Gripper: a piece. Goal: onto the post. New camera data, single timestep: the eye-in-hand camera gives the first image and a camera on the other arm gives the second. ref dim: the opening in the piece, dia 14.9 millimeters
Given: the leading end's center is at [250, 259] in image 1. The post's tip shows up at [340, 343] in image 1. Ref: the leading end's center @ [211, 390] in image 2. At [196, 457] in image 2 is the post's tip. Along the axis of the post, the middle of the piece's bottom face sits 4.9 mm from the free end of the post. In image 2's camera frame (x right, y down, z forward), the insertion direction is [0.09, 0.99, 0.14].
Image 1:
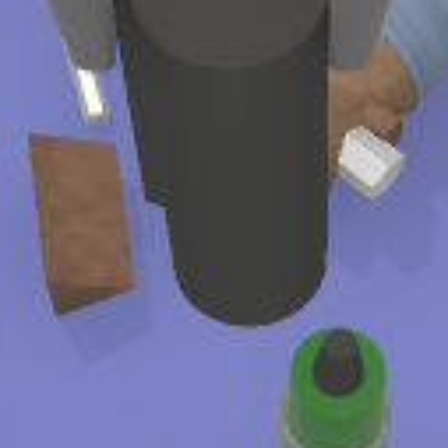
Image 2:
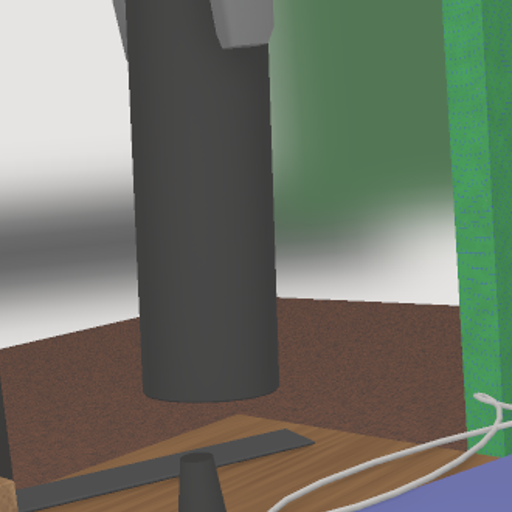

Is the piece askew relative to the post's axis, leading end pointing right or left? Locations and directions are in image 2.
left
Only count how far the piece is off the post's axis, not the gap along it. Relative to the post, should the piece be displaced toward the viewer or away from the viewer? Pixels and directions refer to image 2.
Toward the viewer
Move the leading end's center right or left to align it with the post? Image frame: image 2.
left
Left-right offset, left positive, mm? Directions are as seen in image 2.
-2.8 mm
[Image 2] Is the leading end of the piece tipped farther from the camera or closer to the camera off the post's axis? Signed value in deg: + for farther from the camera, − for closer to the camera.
-2.9
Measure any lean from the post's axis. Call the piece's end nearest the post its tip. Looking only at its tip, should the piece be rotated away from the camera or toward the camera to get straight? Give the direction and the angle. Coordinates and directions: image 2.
Away from the camera, 2.9°
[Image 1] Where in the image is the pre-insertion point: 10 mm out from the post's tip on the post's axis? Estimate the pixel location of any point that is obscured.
[343, 313]
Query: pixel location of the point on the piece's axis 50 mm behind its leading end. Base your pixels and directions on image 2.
[197, 20]
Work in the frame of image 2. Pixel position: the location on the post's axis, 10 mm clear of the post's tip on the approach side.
[188, 378]
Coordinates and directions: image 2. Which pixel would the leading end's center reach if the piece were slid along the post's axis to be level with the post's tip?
[214, 424]
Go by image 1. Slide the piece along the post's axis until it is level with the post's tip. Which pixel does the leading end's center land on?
[250, 274]
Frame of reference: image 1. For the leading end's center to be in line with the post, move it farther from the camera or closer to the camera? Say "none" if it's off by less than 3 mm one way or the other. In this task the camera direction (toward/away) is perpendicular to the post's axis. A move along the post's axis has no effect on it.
closer
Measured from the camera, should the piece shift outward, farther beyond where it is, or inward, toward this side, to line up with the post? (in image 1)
Inward
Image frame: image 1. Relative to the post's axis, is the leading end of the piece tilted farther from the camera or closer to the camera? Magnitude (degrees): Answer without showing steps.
closer, 4.2°
